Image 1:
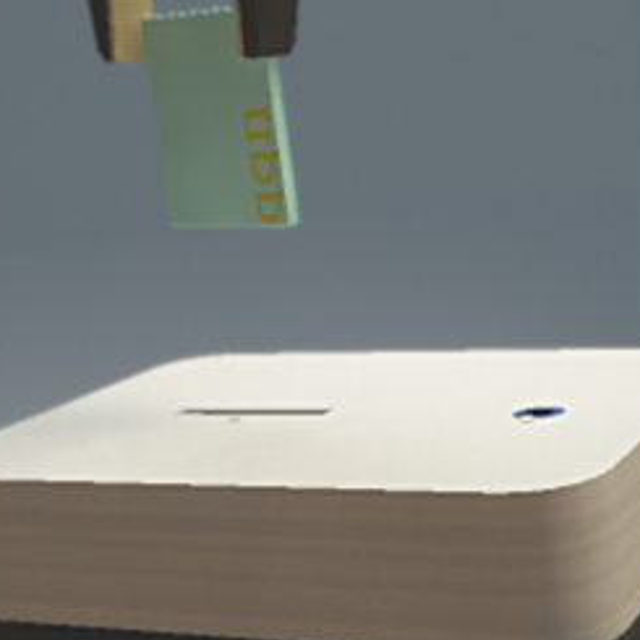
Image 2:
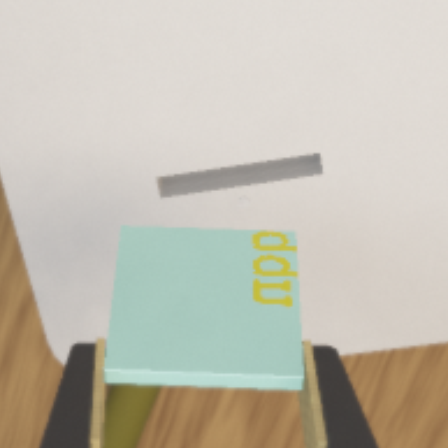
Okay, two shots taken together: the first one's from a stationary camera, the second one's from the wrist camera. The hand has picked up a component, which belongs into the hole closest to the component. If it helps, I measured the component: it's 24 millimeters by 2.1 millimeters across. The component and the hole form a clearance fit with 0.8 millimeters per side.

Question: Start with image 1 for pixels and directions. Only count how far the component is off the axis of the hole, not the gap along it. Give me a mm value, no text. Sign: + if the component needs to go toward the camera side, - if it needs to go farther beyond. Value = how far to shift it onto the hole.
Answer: 6.5
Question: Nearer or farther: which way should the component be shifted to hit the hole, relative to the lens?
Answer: Nearer
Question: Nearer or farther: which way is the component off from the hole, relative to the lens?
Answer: Farther
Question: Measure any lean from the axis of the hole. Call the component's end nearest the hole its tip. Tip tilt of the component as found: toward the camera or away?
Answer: As found, the tip is tilted 3.1° away from the camera.
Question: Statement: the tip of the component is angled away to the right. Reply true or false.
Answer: true
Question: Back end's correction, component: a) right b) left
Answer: a
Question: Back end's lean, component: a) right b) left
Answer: b
